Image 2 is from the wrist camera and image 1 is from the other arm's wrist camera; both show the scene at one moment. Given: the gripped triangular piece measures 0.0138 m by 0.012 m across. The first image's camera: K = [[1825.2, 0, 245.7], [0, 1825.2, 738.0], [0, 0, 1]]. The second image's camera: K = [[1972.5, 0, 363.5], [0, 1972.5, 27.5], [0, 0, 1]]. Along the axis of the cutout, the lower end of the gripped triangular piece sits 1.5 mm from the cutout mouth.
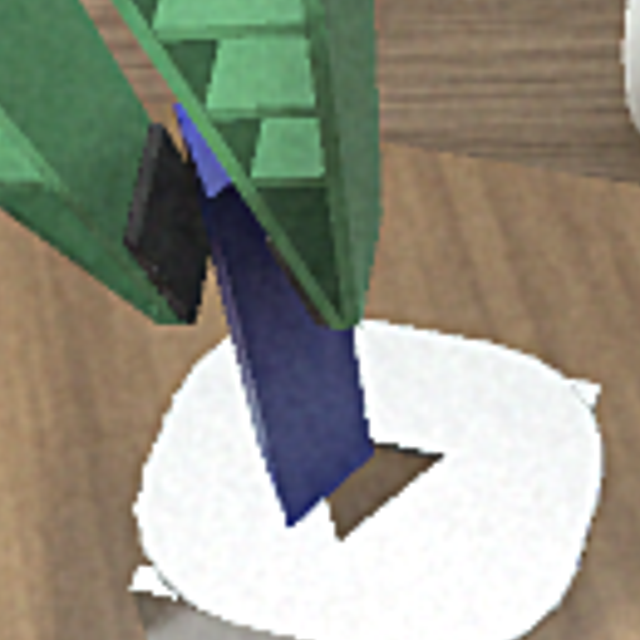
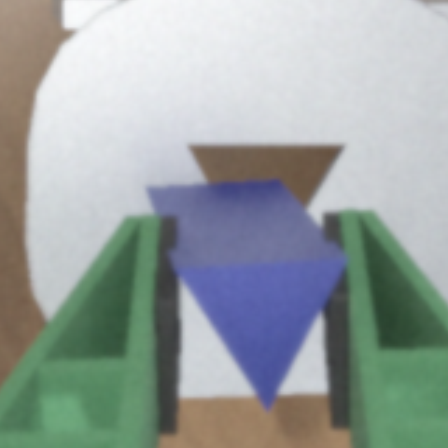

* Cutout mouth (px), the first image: [362, 474]
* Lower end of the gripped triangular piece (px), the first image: [306, 476]
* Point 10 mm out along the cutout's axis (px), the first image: [359, 420]
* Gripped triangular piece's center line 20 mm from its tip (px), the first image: [279, 352]
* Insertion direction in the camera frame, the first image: [0.09, 0.45, 0.89]
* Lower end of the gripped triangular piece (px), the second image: [213, 221]
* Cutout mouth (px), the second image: [266, 191]
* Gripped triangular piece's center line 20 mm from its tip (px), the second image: [231, 253]
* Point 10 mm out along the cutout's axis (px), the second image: [285, 209]
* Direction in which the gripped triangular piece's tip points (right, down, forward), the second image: [-0.16, -0.05, 0.99]
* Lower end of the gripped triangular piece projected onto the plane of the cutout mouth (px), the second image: [211, 218]
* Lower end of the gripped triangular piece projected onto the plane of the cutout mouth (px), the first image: [307, 483]

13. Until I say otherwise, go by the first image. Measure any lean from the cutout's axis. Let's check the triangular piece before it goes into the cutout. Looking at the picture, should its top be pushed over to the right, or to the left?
Right

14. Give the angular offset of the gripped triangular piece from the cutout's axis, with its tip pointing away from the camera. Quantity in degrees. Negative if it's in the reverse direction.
-5

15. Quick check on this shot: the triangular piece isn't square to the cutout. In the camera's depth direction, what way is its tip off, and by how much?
Toward the camera, 5°

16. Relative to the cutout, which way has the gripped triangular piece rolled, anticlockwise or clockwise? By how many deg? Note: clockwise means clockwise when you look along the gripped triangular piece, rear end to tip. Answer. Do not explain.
4° anticlockwise

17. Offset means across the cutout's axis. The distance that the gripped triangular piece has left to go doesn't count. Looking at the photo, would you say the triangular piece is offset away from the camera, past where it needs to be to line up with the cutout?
No

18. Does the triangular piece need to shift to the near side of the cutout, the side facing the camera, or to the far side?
far
